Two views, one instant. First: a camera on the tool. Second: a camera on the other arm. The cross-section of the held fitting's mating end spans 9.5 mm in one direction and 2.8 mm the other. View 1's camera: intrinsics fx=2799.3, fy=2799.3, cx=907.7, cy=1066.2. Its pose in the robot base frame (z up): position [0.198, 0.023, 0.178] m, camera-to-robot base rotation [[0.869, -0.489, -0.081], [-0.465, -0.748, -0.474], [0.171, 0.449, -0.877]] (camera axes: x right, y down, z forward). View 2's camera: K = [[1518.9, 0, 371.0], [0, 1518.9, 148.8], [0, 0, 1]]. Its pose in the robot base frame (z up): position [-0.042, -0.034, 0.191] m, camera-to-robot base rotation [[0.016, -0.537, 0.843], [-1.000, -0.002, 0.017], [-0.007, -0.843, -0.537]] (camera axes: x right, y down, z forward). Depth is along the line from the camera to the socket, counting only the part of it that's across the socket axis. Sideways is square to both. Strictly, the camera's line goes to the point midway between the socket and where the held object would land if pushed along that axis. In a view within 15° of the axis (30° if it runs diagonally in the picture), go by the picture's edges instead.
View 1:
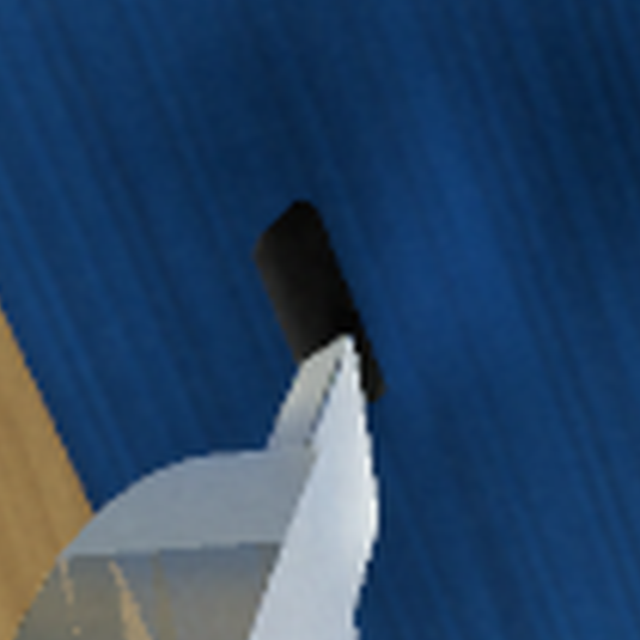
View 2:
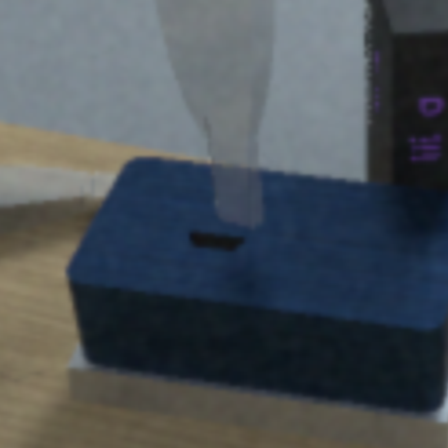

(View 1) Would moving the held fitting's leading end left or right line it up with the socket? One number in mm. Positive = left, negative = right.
3
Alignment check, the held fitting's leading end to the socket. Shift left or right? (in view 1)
left
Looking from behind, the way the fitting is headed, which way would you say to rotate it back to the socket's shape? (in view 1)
Counterclockwise.
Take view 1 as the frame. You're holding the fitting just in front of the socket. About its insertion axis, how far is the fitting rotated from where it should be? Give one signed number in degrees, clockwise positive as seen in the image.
+13°
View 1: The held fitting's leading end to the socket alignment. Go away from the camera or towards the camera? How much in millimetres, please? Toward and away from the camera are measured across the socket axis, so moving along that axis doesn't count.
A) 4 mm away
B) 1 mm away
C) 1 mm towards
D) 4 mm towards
D
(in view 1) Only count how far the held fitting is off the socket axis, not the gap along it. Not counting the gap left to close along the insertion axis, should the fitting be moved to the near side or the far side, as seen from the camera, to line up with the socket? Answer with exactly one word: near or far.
near
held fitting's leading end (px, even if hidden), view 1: (338, 430)
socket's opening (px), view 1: (315, 309)
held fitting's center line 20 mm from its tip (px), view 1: (294, 558)
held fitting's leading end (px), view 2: (238, 218)
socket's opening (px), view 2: (215, 241)
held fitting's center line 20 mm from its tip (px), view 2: (228, 128)
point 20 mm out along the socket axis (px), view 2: (205, 153)
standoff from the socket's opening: 6 mm
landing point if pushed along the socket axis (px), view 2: (240, 244)
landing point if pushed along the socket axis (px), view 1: (350, 397)
